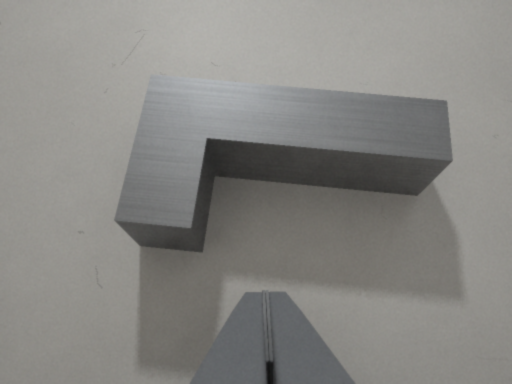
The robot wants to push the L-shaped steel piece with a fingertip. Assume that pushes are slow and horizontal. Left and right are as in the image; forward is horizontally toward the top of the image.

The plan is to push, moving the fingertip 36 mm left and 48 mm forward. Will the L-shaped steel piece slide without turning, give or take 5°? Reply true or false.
false
